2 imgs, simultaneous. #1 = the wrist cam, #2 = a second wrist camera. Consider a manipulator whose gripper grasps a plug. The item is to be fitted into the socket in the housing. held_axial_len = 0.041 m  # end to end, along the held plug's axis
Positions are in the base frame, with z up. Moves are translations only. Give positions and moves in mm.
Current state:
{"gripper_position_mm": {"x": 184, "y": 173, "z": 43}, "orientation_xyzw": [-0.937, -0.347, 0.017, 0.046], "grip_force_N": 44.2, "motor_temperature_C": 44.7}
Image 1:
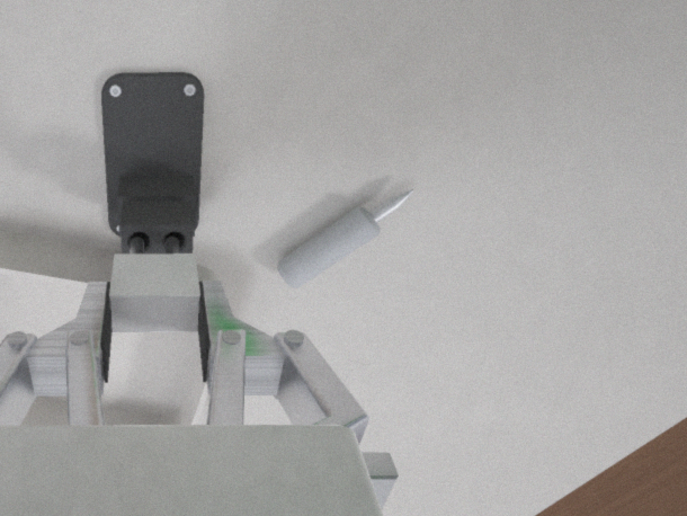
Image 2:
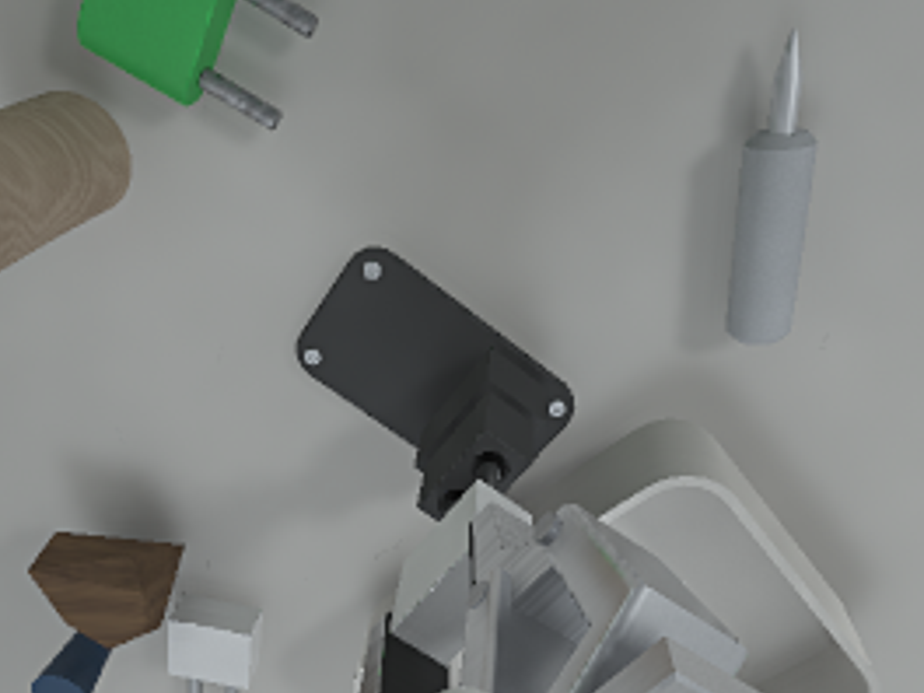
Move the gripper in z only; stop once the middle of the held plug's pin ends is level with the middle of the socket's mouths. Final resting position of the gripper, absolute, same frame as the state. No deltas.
{"x": 184, "y": 173, "z": 43}

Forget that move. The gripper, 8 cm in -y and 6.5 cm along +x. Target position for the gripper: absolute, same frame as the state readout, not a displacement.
{"x": 249, "y": 93, "z": 43}

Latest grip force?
44.2 N
